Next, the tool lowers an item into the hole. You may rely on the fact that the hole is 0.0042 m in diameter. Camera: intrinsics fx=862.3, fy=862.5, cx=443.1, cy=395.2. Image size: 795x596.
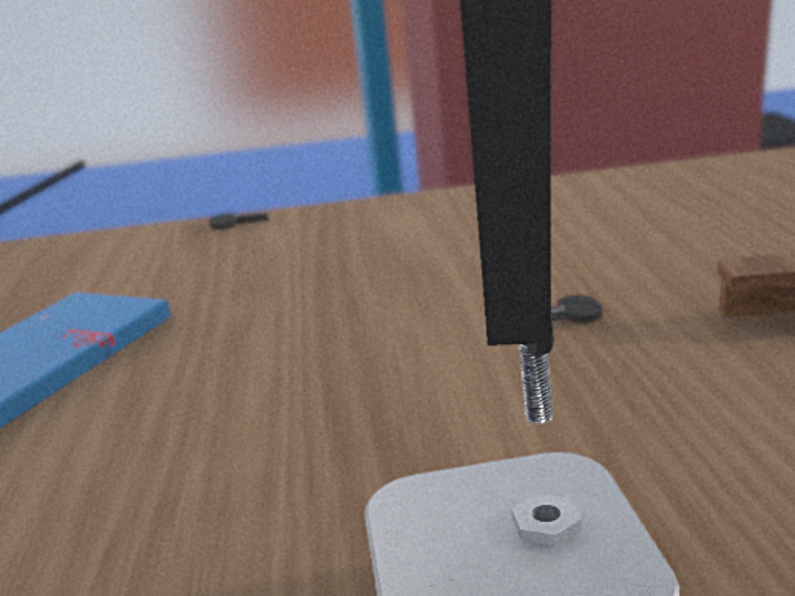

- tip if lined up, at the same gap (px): (544, 447)
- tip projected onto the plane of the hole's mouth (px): (541, 480)
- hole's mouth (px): (546, 513)
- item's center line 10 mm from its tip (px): (534, 358)
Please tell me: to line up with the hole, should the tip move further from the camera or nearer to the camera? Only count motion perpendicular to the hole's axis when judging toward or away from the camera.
nearer
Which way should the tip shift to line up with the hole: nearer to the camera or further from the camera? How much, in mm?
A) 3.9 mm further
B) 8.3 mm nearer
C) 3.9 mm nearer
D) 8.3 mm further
B
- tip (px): (539, 416)
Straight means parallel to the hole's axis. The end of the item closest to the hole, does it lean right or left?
It leans right.
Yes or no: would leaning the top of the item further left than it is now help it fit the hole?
no
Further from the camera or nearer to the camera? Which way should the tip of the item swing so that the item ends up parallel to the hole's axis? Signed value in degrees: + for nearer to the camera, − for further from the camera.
4.3
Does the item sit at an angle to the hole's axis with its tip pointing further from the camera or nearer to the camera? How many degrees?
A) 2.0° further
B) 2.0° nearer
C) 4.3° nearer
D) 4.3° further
D
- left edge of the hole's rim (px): (531, 513)
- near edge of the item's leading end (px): (539, 424)
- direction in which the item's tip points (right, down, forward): [0.13, 0.83, 0.53]
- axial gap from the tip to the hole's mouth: 11.3 mm
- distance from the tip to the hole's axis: 8.3 mm
